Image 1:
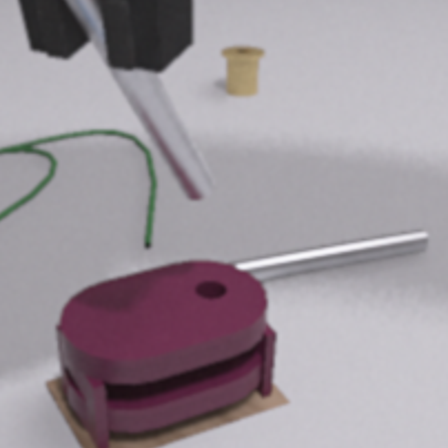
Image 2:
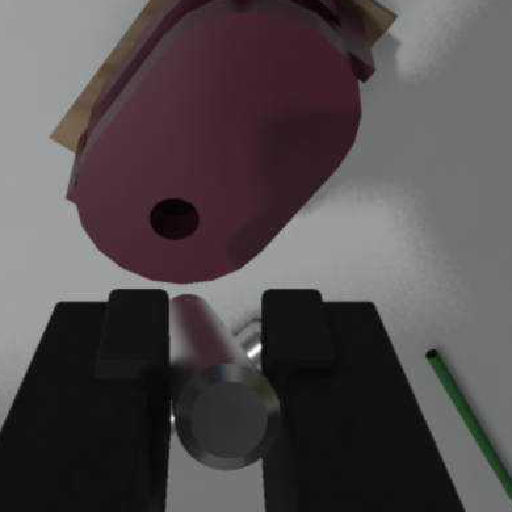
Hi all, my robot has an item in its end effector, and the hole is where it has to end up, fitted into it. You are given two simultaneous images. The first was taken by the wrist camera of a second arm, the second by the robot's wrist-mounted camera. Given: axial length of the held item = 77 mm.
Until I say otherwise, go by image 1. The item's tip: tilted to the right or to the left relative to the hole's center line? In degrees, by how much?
18 degrees right

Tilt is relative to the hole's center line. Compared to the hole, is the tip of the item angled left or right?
Right.

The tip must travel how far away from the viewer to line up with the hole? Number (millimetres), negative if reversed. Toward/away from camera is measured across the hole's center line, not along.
0.3

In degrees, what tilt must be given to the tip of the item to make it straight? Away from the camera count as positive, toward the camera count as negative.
-29°

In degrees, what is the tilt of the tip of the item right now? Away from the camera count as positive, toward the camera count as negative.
+29°
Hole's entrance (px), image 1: (210, 289)
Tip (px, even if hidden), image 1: (199, 188)
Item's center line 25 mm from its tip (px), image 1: (165, 128)
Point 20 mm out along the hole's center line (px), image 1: (212, 223)
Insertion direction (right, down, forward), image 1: [-0.08, 0.77, 0.64]
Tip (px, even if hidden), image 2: (187, 321)
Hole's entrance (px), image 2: (174, 219)
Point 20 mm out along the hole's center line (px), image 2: (169, 290)
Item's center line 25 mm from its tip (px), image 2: (195, 341)
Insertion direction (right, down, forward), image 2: [0.01, -0.54, 0.84]
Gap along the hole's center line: 29.8 mm
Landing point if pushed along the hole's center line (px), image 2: (192, 210)
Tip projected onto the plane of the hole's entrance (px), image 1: (197, 290)
